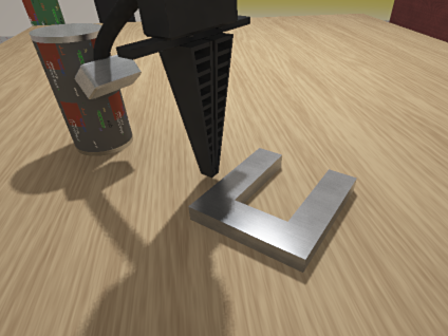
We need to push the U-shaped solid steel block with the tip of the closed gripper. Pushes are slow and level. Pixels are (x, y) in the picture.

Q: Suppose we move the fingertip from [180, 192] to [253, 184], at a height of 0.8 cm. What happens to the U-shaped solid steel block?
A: It slides, and turns clockwise by about 15° (seen from above).
